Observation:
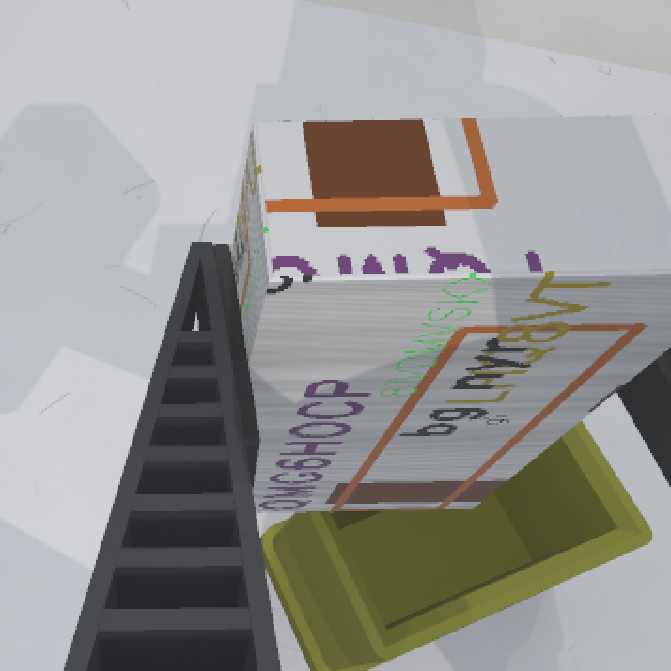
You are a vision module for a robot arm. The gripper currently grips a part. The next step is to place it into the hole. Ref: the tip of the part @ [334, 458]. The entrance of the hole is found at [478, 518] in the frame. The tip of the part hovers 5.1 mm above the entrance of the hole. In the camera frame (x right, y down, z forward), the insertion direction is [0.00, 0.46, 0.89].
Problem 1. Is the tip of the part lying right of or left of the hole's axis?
Left

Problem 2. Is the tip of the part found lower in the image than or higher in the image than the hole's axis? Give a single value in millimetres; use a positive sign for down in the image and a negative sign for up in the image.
-8.4

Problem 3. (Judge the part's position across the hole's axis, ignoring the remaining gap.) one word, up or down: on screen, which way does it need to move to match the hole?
down

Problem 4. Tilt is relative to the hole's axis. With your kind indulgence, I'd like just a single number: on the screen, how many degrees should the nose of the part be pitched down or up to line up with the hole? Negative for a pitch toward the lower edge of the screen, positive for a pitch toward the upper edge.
+3°

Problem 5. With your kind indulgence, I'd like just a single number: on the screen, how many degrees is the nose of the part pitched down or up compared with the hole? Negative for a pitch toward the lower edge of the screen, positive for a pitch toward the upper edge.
-3°

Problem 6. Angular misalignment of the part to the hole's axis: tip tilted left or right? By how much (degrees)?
Right, 1°

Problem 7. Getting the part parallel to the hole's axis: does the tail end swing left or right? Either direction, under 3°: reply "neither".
neither

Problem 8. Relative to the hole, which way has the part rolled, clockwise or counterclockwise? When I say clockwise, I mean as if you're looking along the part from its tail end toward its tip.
Clockwise
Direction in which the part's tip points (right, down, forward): [0.02, 0.50, 0.86]
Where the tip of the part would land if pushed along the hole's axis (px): [328, 466]
